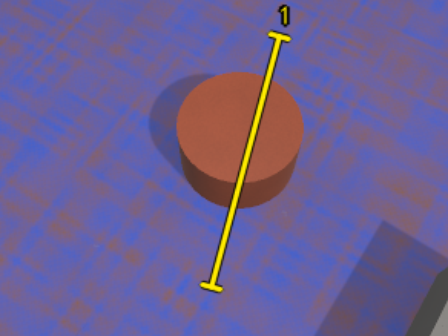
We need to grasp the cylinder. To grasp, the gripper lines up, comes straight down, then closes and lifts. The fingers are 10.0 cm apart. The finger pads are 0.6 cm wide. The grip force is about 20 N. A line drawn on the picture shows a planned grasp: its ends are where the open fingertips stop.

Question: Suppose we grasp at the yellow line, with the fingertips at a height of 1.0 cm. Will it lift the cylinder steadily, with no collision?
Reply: Yes
